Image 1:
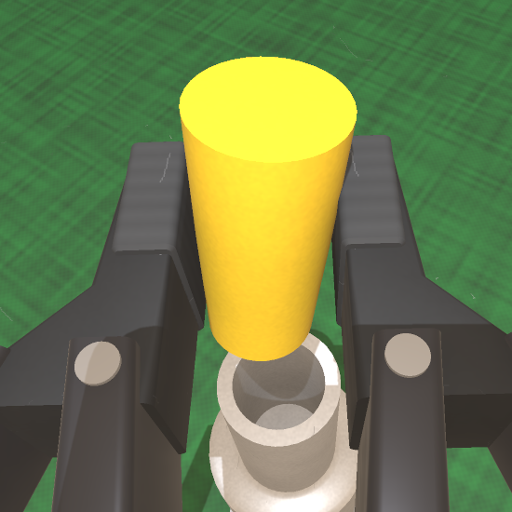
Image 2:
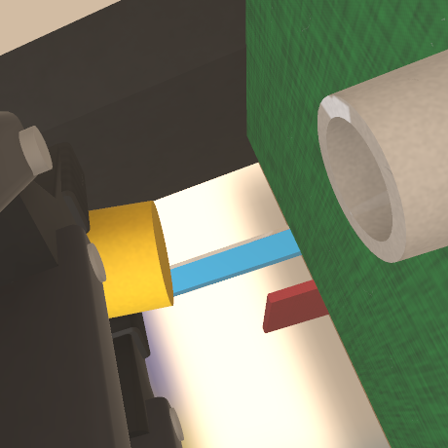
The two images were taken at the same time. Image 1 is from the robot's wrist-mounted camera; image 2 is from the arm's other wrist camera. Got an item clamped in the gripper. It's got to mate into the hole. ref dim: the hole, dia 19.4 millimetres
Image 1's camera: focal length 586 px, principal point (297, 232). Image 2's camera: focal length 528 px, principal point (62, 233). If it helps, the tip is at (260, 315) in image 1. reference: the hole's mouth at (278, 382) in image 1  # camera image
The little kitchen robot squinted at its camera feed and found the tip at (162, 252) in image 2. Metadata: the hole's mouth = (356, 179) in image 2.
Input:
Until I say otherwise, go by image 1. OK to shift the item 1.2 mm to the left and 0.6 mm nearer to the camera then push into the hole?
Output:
Not yet. That move goes the wrong way. Tilt the item's rear end 7 degrees to the left and 7 degrees nearer to the camera, pivoting on its tip. Shift the item 1.2 mm to the right and 0.6 mm nearer to the camera. Then push it straight in.
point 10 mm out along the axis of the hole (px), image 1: (275, 364)
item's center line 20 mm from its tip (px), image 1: (263, 235)
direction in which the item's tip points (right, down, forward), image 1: [-0.07, 0.67, 0.74]
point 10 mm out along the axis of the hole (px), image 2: (287, 203)
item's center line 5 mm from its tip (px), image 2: (132, 258)
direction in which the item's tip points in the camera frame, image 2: [0.95, -0.19, -0.26]
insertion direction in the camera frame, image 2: [0.92, -0.34, -0.21]
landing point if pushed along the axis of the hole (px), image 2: (356, 185)
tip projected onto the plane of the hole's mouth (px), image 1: (272, 380)

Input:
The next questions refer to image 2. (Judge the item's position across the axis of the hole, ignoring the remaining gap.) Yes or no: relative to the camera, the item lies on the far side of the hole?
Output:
Yes

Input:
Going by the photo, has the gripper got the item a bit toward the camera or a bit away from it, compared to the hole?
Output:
A bit away from the camera, 1.1 mm.

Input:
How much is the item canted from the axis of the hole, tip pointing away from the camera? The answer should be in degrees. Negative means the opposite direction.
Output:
-3

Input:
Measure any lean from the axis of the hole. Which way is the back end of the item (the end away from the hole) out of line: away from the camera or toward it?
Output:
Away from the camera
